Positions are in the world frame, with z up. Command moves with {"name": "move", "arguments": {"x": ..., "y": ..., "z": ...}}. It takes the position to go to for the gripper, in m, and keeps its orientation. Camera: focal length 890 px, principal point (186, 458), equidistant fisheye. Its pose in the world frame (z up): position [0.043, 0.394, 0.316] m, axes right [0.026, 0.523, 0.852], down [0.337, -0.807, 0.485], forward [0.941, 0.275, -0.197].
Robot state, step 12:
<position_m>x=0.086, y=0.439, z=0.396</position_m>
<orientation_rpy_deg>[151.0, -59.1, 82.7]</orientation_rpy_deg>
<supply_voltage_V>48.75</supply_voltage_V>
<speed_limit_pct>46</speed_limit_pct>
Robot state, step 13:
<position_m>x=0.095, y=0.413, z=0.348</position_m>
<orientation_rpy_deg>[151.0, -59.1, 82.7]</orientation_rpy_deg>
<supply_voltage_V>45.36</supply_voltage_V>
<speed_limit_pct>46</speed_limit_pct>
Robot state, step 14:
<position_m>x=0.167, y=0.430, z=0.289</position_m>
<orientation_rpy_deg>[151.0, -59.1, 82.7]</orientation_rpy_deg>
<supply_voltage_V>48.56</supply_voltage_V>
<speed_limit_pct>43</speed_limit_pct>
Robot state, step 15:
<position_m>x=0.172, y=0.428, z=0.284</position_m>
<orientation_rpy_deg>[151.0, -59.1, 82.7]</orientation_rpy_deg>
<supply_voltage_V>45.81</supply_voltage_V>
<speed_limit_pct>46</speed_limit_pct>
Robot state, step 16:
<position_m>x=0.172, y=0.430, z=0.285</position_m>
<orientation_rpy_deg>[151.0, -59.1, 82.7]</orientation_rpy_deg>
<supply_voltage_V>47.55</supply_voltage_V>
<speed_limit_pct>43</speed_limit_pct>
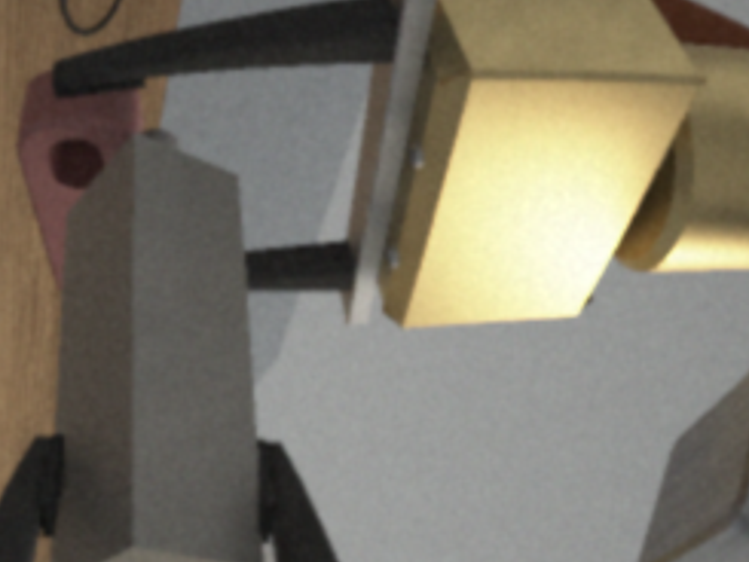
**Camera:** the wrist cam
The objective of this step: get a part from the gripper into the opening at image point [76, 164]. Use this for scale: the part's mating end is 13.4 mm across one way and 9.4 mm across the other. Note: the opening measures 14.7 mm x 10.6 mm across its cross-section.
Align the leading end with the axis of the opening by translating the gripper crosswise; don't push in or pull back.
{"name": "move", "arguments": {"x": 0.176, "y": 0.422, "z": 0.273}}
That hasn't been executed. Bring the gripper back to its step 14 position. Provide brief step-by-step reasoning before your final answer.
Now at x=0.172, y=0.430, z=0.285
Move by x=-0.005, y=0.000, z=0.004
x: 0.172 - 0.005 = 0.167
y: 0.430 + 0.000 = 0.430
z: 0.285 + 0.004 = 0.289
Answer: {"name": "move", "arguments": {"x": 0.167, "y": 0.430, "z": 0.289}}
